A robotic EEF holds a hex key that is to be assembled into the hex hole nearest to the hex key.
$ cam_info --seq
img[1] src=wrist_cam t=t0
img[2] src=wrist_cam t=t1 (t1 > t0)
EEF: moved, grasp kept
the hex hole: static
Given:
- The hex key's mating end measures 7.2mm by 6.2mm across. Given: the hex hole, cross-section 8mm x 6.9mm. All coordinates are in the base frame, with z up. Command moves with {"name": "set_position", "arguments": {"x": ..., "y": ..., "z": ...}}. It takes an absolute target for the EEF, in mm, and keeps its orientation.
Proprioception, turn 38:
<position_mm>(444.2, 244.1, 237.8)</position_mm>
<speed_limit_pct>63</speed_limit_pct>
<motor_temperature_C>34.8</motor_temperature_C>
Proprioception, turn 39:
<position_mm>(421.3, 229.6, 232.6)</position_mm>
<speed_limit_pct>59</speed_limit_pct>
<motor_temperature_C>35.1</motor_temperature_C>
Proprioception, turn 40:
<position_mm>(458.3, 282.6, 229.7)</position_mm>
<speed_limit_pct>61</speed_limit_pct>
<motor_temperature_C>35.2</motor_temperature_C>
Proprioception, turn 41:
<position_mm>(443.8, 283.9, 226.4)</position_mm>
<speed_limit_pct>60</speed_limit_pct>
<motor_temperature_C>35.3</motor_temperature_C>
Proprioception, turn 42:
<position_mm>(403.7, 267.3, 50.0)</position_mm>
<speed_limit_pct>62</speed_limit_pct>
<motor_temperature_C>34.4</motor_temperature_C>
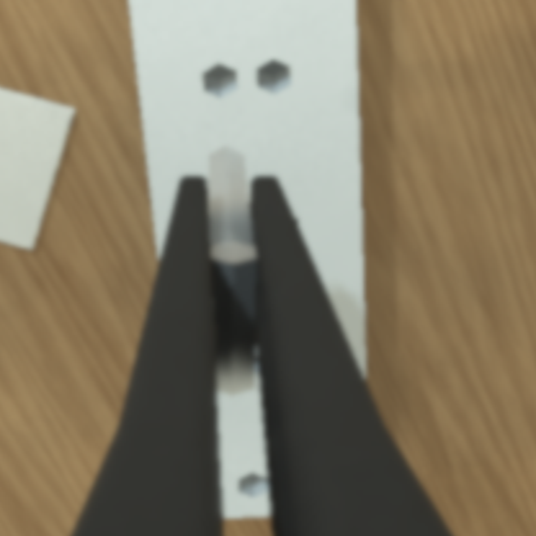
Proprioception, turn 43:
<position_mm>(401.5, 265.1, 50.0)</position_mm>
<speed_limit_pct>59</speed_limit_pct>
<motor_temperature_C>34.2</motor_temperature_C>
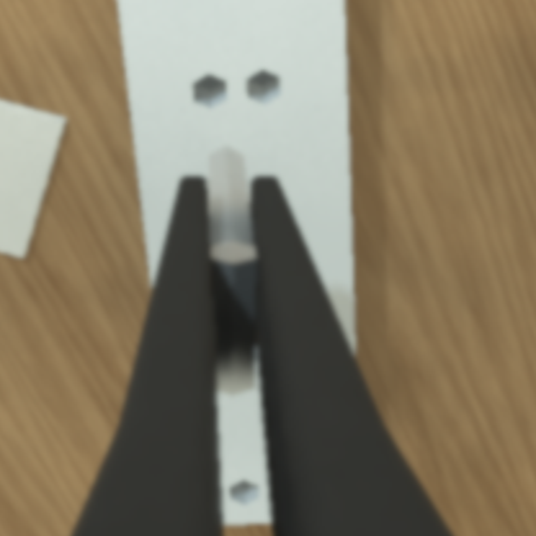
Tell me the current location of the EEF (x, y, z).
(401.5, 265.1, 50.0)
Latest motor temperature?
34.2 C
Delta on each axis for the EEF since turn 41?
(-42.3, -18.8, -176.4)
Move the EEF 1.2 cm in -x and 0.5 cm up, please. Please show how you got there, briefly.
Now at (401.5, 265.1, 50.0)
Move by (-12.0, 0.0, 5.0)
x: 401.5 - 12.0 = 389.5
y: 265.1 + 0.0 = 265.1
z: 50.0 + 5.0 = 55.0
=> {"name": "set_position", "arguments": {"x": 389.5, "y": 265.1, "z": 55.0}}
